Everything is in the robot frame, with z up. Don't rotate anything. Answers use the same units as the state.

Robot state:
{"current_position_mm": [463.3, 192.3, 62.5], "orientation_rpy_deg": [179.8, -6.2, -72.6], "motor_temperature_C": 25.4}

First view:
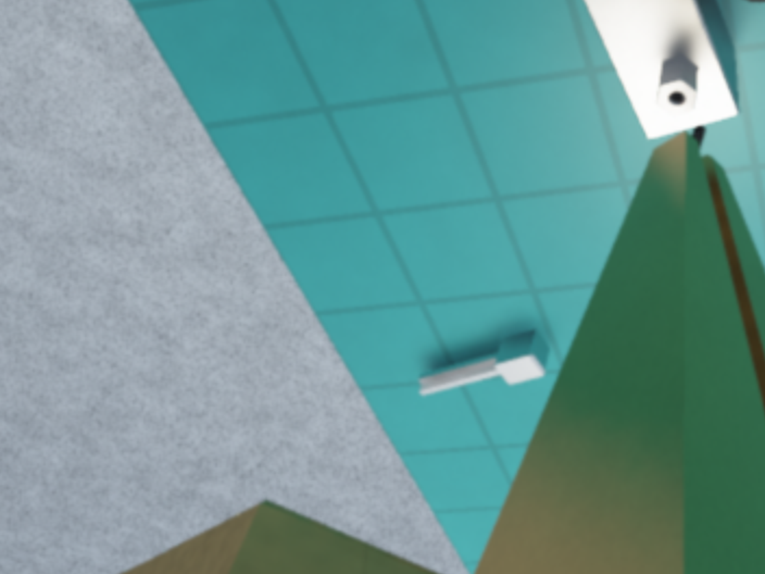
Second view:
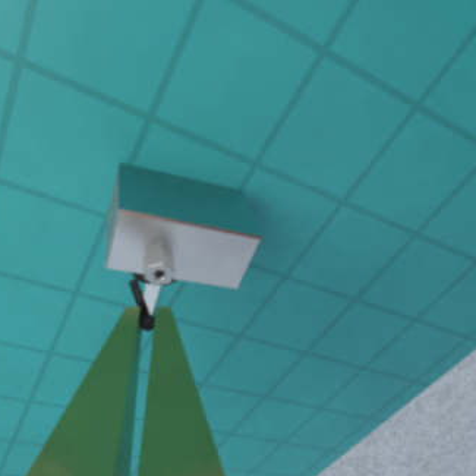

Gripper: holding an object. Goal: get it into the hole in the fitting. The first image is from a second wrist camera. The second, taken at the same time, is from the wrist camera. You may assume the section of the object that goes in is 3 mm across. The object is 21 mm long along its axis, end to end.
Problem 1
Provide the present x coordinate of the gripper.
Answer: 463.3

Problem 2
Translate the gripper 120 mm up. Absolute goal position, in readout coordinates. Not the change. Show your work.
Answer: Now at [463.3, 192.3, 62.5]
Move by [0.0, 0.0, 120.0]
x: 463.3 + 0.0 = 463.3
y: 192.3 + 0.0 = 192.3
z: 62.5 + 120.0 = 182.5
Final answer: [463.3, 192.3, 182.5]
